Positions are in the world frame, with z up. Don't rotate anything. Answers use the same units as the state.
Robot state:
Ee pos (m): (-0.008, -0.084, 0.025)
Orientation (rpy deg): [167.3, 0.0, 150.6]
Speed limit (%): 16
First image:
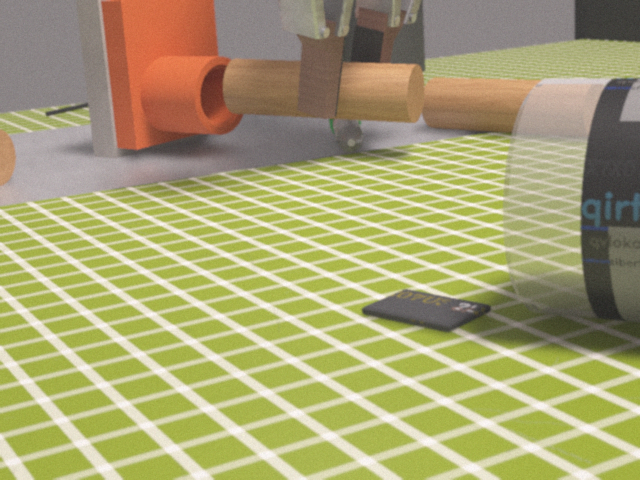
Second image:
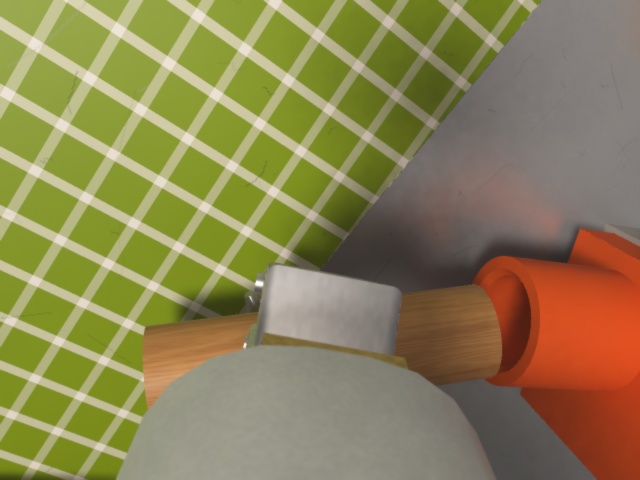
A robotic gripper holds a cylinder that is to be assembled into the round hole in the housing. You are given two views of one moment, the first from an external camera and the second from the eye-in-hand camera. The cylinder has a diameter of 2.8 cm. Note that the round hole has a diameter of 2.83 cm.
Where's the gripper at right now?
(-0.008, -0.084, 0.025)
